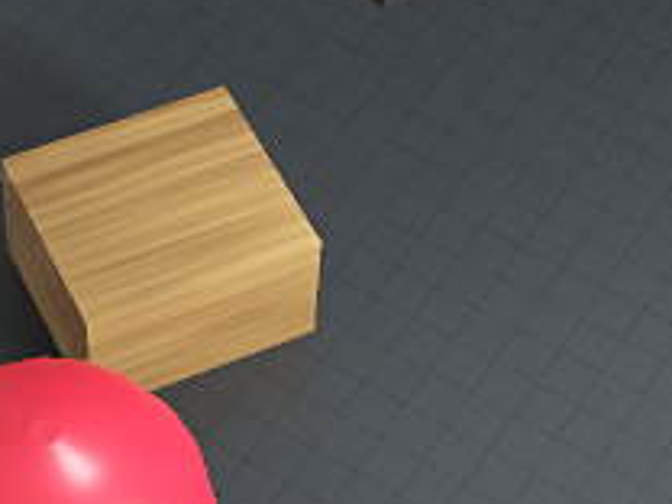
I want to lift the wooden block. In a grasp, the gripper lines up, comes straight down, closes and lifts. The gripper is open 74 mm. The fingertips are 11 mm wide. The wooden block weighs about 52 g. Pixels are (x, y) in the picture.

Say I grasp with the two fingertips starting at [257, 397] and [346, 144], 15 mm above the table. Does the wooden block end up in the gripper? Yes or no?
No
